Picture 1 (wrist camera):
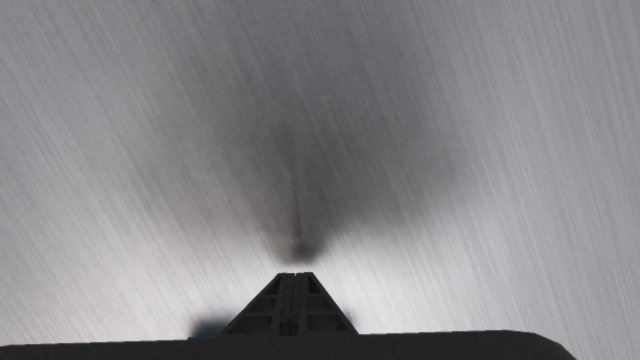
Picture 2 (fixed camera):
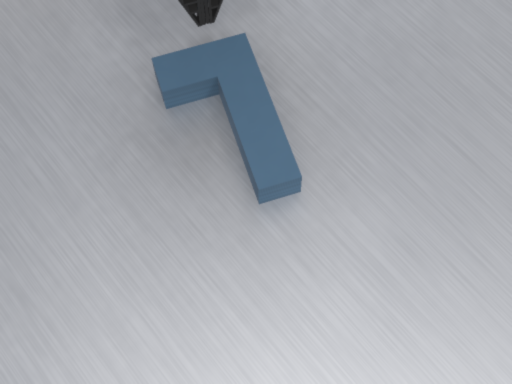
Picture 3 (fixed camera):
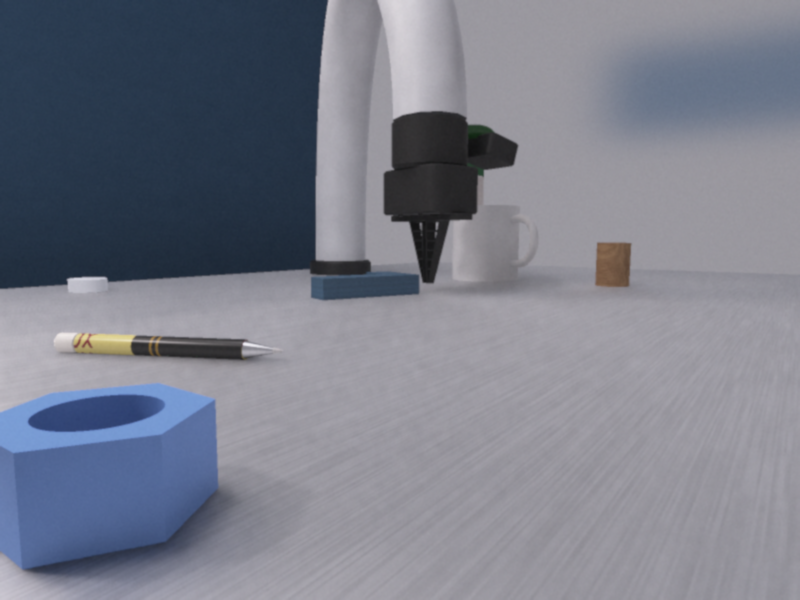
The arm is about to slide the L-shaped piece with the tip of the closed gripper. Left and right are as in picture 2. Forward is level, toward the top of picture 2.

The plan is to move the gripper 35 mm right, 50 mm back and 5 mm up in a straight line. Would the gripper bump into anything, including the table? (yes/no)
yes
